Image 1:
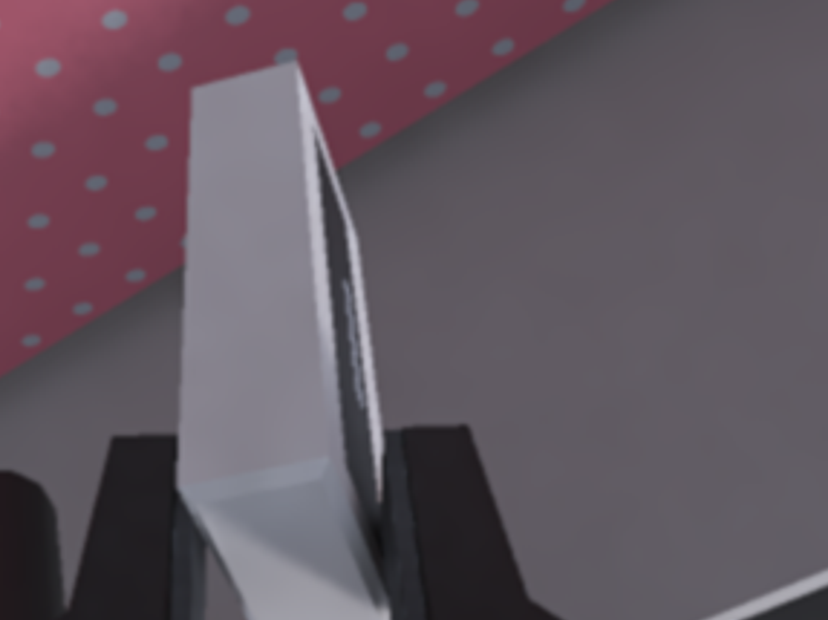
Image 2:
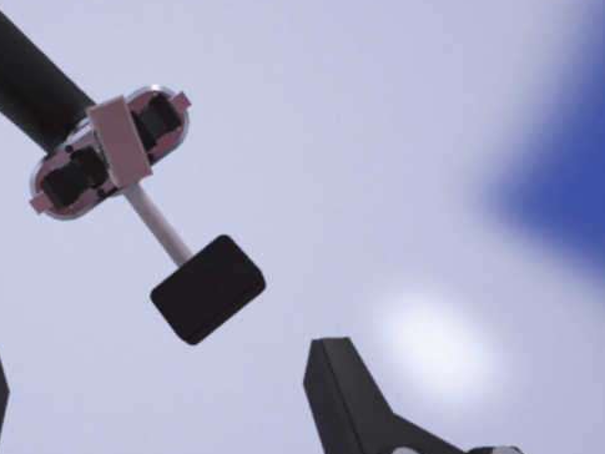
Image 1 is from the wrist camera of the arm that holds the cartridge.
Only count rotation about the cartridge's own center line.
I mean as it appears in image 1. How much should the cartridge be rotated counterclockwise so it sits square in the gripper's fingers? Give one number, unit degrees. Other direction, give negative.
-14

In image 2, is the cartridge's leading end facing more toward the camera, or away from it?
toward
